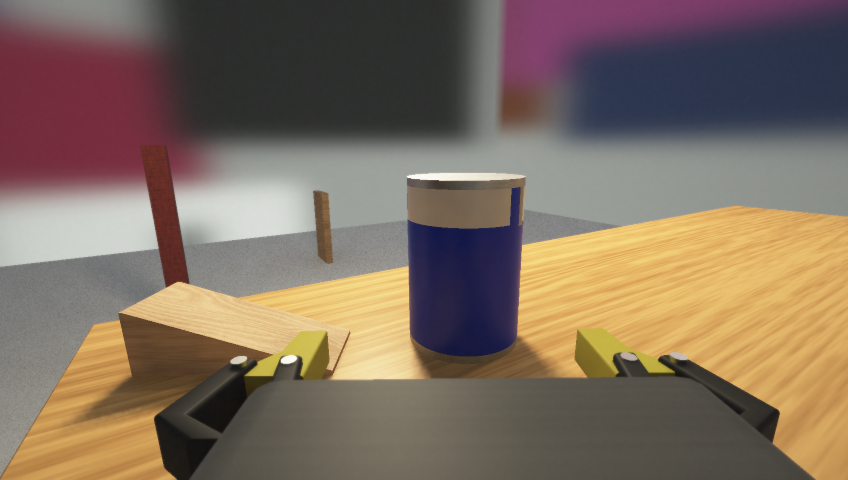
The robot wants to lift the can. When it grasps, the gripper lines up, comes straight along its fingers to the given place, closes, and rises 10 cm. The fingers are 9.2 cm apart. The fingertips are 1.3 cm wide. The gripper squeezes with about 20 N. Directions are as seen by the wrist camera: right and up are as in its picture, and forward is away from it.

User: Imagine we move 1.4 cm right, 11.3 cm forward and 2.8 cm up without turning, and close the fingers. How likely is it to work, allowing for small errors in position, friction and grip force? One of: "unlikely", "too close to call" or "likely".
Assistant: likely

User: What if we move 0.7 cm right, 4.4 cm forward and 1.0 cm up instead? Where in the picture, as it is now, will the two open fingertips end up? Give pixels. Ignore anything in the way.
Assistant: (365, 300) and (552, 298)

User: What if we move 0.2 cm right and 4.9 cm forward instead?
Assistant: (358, 318) and (540, 317)

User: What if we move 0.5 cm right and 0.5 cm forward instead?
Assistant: (345, 344) and (583, 342)

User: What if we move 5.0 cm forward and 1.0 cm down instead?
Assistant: (353, 338) and (535, 336)
